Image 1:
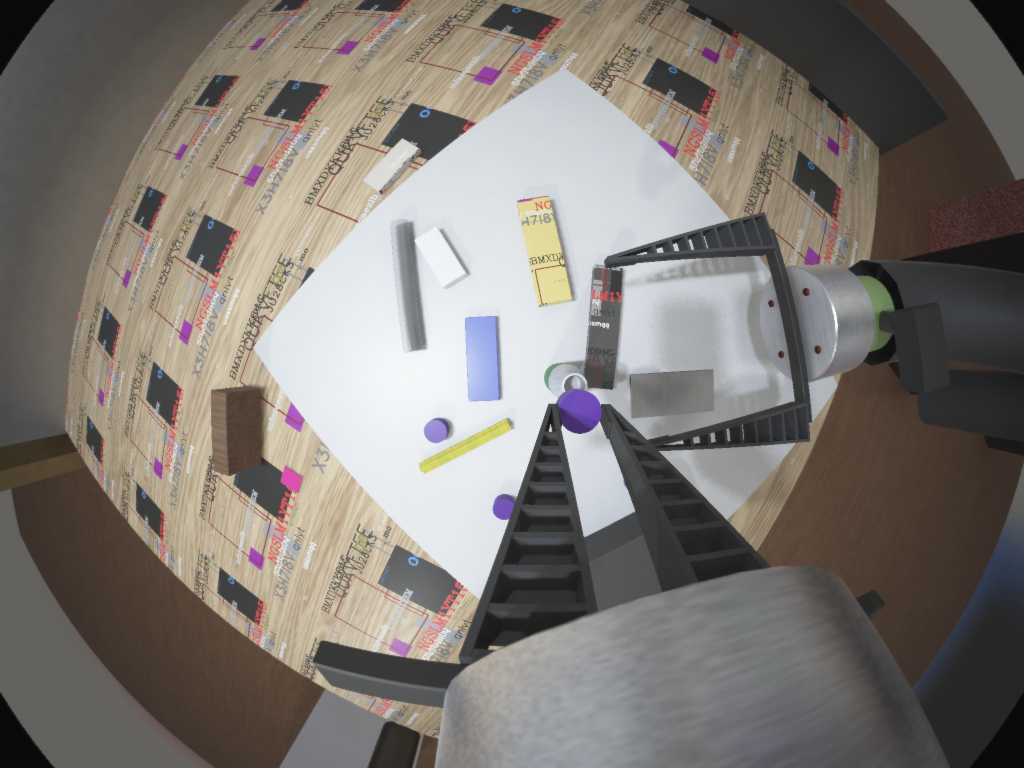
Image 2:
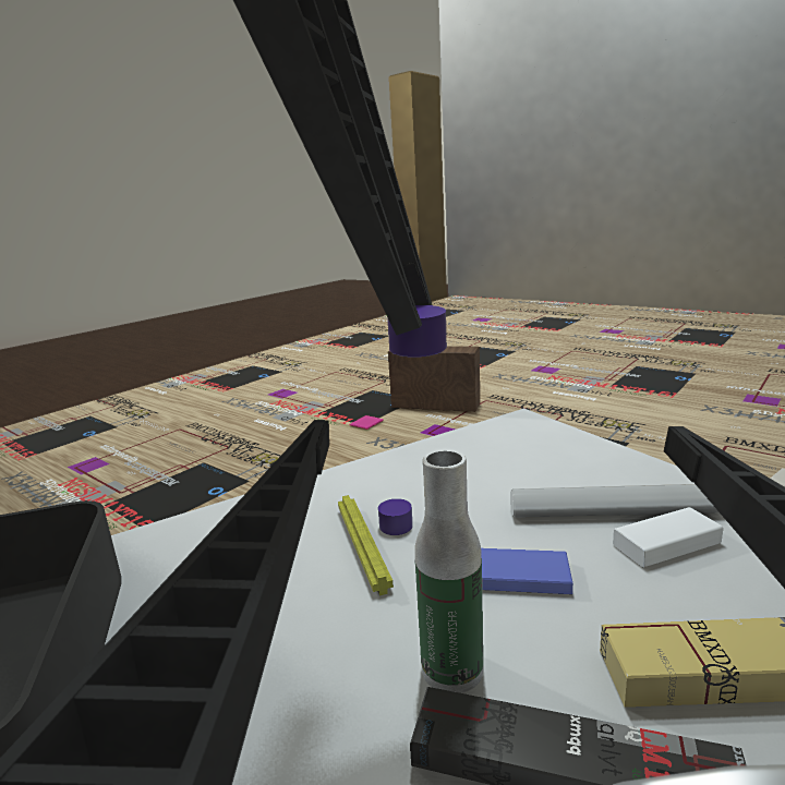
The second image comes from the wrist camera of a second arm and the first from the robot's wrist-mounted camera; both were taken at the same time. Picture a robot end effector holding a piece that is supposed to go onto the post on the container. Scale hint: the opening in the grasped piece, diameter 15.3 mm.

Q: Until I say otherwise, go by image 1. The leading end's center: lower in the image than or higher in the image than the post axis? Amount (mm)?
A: lower, 7.8 mm
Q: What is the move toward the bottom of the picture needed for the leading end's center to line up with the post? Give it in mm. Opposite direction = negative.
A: -7.8
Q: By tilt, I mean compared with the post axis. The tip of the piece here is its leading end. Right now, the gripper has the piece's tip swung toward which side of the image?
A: Left
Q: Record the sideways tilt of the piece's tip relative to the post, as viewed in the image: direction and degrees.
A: Left, 2°
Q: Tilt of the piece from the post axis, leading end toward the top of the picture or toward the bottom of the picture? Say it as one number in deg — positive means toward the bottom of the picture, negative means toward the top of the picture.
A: 1
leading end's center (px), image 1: (575, 408)
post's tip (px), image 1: (574, 385)
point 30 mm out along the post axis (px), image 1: (584, 390)
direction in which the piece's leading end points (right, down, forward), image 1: [-0.02, -0.05, 1.00]
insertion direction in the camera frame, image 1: [0.02, -0.06, 1.00]
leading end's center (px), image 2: (418, 348)
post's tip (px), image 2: (444, 458)
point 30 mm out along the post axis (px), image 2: (440, 371)
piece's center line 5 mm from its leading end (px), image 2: (417, 333)
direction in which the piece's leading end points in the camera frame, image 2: [0.06, 0.93, 0.36]
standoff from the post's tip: 36.1 mm
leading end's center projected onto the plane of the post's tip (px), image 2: (423, 451)
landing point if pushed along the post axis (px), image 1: (565, 400)
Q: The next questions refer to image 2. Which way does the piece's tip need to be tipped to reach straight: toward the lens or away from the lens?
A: Toward the lens, by 3°.
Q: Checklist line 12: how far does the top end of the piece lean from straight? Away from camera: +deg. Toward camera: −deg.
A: -3°
